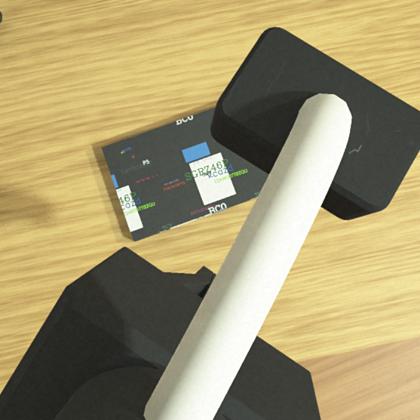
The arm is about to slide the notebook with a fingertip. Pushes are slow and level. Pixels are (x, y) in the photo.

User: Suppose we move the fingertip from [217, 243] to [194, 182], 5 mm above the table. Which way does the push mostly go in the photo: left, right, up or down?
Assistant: up

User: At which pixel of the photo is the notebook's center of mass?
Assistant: [190, 168]

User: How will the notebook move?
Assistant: It slides along with almost no turn.
